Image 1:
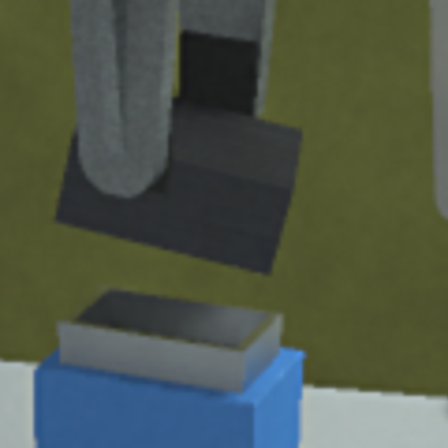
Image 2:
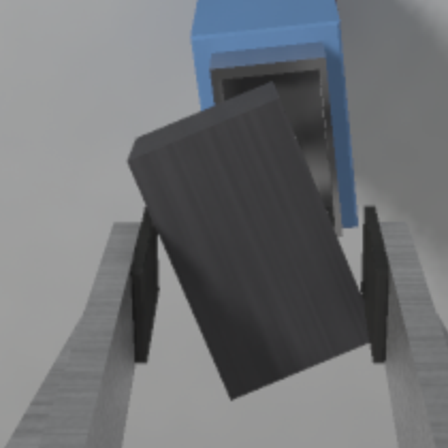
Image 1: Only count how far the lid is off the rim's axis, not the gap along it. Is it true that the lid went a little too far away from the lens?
Yes
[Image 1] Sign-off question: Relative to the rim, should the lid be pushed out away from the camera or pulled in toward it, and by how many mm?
In toward the camera, 6 mm
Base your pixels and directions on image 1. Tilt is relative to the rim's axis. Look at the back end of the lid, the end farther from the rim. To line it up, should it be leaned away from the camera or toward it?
Away
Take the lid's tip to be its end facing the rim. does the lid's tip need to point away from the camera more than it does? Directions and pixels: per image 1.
no
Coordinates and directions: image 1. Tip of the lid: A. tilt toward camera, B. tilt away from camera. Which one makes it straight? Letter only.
A
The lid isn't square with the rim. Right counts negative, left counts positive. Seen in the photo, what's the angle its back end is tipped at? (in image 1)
-11°
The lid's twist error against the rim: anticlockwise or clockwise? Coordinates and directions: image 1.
The twist error is anticlockwise.
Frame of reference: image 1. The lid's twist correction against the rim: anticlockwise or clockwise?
The twist correction is clockwise.
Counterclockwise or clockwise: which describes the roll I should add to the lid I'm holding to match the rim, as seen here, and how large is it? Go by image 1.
Clockwise, 16°.
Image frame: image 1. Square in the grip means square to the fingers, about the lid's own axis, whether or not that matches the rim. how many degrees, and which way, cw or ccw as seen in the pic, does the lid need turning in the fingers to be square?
22° cw
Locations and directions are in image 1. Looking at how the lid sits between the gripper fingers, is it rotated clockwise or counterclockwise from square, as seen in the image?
Counterclockwise
